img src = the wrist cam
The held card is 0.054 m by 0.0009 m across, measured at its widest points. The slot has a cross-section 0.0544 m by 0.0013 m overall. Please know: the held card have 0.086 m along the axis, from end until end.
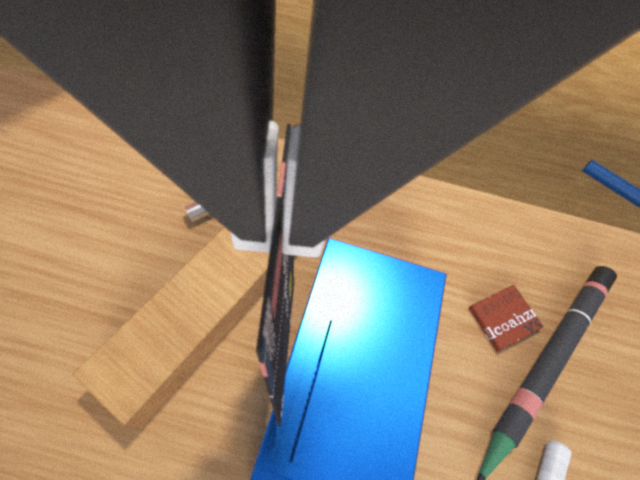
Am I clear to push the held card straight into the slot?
Not yet. Tilt the held card's top 2 deg right and 5 deg toward the bottom of the picture, pivoting on its leading end. Turn it 13 deg clockwise, as seen from its top. Shift the held card 10.3 mm right and 11.7 mm toward the bottom of the picture. Then push it straight in.
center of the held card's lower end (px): [287, 349]
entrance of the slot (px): [312, 385]
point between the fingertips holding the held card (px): [278, 238]
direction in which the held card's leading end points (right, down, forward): [-0.04, 0.53, 0.84]

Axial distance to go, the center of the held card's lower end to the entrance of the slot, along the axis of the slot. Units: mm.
Can't tell exactly when looking along the axis: probably 0 to 13 mm. A side view would settle it.
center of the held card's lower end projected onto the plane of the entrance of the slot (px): [286, 354]
